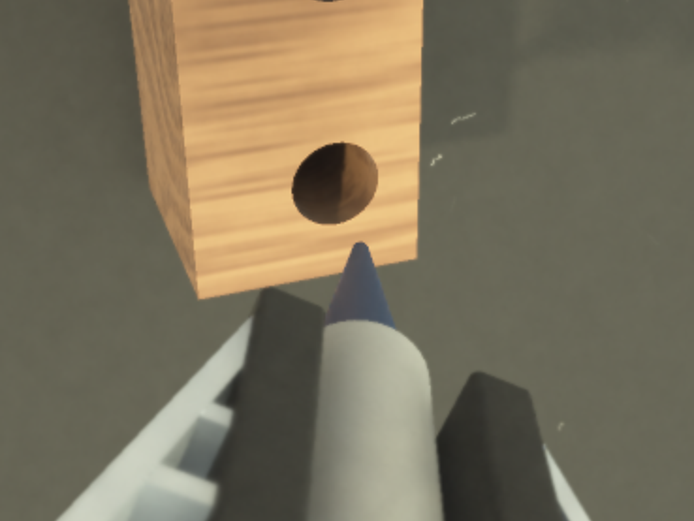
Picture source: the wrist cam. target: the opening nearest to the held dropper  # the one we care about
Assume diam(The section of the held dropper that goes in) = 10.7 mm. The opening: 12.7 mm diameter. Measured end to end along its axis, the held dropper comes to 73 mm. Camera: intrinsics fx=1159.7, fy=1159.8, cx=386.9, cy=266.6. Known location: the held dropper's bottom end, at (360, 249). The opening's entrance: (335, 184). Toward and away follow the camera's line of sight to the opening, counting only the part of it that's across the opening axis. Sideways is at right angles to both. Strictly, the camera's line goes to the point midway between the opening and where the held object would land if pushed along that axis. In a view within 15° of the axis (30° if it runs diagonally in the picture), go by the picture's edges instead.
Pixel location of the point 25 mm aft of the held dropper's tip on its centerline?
(358, 337)

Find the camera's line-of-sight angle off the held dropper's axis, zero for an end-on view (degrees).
22

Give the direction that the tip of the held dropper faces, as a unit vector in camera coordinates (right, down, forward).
[-0.01, -0.39, 0.92]

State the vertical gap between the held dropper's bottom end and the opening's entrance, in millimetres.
17.7

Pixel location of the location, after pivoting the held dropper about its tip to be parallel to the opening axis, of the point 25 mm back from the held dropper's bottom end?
(437, 358)

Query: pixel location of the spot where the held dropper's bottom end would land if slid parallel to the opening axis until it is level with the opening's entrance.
(317, 188)

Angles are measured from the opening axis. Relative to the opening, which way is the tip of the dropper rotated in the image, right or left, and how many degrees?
Right, 13 degrees

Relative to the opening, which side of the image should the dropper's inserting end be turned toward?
Left

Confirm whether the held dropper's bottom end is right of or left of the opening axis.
Left

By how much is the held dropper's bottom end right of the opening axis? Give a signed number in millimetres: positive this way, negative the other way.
-2.4

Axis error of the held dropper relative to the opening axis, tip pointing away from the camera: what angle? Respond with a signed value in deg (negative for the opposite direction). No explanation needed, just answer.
+18

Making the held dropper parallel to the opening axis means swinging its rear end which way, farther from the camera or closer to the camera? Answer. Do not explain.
Farther
